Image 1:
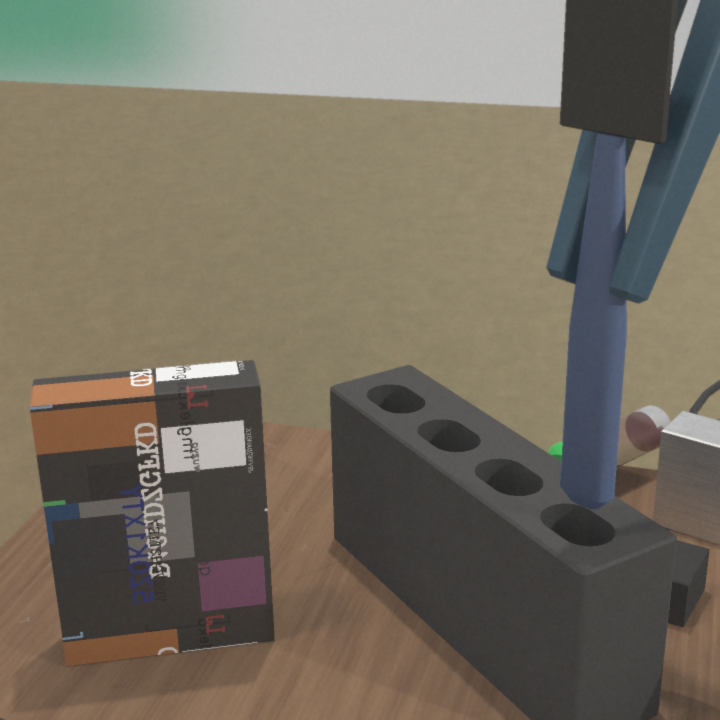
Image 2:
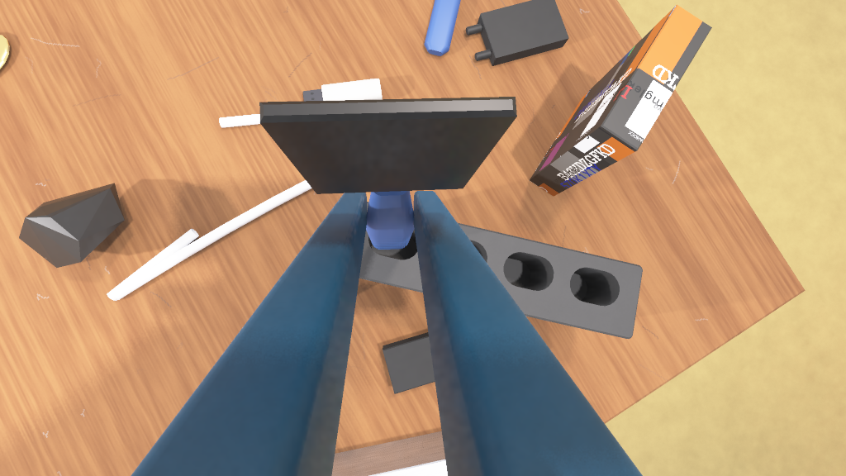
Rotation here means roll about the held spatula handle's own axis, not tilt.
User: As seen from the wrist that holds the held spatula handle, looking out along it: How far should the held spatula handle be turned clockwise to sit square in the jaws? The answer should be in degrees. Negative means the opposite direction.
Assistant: +3
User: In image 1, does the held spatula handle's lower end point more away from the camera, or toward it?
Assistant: Away
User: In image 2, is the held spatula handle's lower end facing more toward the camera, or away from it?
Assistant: Away
